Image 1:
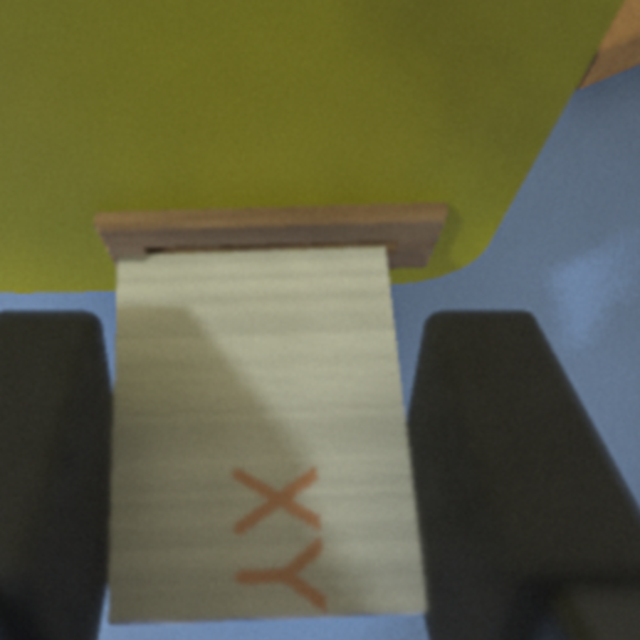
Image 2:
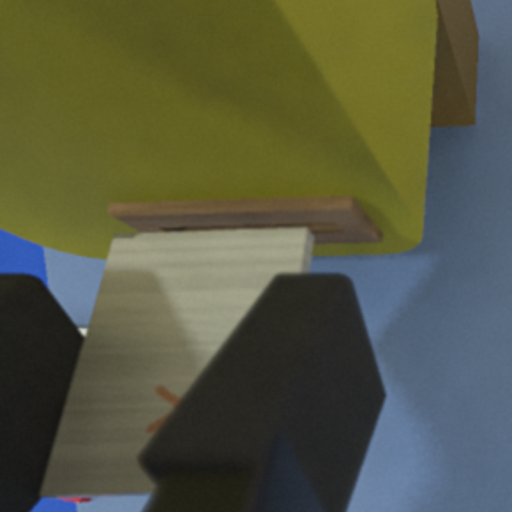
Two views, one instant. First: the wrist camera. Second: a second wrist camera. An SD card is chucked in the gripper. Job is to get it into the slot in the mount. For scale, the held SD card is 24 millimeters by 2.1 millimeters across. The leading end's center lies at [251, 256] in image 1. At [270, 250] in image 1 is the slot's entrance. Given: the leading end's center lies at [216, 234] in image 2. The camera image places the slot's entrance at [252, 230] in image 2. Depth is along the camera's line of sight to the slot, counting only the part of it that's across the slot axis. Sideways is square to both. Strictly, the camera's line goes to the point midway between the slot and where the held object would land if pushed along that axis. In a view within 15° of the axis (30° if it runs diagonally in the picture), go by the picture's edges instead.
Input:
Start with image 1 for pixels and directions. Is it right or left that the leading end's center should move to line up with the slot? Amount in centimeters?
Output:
0.18 cm right
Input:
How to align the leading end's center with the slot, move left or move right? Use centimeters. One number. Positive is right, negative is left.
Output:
0.18
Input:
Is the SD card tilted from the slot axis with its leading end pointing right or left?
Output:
Left
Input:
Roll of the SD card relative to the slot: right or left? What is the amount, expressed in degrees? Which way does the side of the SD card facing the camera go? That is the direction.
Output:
3° right
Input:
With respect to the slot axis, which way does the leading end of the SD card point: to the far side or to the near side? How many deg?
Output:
5° to the far side
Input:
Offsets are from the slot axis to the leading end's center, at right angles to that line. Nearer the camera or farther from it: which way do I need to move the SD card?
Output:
Farther from it.
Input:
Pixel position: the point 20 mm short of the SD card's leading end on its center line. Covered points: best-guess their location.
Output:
[260, 468]
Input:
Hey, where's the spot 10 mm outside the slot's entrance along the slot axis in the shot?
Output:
[271, 347]
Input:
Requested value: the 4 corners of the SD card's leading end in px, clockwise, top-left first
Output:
[117, 254], [384, 245], [380, 258], [121, 267]
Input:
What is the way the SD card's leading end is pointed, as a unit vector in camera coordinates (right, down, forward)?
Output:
[-0.04, -0.94, 0.34]
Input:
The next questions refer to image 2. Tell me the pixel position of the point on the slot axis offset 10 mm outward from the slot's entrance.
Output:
[241, 299]
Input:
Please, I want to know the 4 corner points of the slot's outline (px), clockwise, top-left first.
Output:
[158, 227], [335, 222], [344, 232], [173, 236]
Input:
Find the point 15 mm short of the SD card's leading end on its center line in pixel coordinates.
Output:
[192, 344]
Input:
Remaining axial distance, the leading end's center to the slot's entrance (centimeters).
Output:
0.28 cm
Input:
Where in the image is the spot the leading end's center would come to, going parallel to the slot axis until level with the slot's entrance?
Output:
[219, 214]
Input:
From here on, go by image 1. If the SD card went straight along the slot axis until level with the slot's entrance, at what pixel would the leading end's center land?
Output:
[251, 229]
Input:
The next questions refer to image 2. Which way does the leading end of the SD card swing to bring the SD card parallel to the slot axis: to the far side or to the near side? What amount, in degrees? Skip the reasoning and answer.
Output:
5° to the near side
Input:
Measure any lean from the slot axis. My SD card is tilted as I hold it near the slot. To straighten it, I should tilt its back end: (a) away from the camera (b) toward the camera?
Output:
a
